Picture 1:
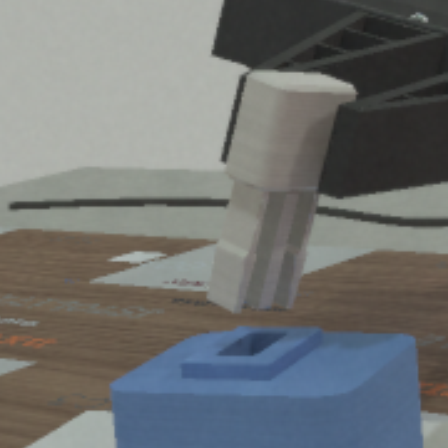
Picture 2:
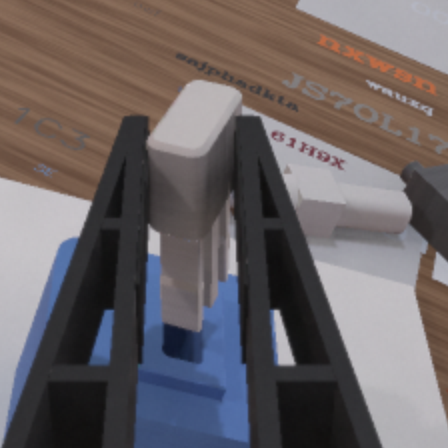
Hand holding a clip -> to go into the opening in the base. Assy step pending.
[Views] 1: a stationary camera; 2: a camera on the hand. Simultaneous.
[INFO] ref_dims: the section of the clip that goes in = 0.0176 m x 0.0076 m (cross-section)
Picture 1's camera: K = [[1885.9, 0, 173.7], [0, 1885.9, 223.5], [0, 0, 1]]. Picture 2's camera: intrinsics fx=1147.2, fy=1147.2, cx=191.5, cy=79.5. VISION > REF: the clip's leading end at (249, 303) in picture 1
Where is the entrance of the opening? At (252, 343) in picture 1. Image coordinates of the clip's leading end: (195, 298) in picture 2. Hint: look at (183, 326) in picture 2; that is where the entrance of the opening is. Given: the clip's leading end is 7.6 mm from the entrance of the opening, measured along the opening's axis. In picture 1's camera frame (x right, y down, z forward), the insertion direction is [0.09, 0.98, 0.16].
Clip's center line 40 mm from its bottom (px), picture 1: (300, 94)
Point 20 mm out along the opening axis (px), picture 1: (243, 237)
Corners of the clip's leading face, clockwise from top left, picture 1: (205, 298), (263, 293), (292, 308), (234, 313)
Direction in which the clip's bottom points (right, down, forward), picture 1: [-0.22, 0.94, 0.25]
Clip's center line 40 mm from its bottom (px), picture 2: (196, 127)
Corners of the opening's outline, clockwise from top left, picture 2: (164, 290), (202, 300), (203, 365), (162, 355)
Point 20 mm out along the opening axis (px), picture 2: (216, 249)
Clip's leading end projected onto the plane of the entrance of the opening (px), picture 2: (183, 327)
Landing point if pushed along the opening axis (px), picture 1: (253, 343)

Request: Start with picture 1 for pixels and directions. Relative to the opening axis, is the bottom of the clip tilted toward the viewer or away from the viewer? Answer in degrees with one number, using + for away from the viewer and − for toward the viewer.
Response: 5.1

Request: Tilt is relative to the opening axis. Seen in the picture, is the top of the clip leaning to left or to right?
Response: right

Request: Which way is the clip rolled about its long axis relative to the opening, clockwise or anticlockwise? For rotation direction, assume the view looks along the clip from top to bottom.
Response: Clockwise

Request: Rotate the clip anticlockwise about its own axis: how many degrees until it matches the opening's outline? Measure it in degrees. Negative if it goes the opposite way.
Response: 21.0

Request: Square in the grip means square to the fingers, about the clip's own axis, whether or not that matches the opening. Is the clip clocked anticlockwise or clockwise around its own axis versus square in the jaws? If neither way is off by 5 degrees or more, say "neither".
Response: Clockwise
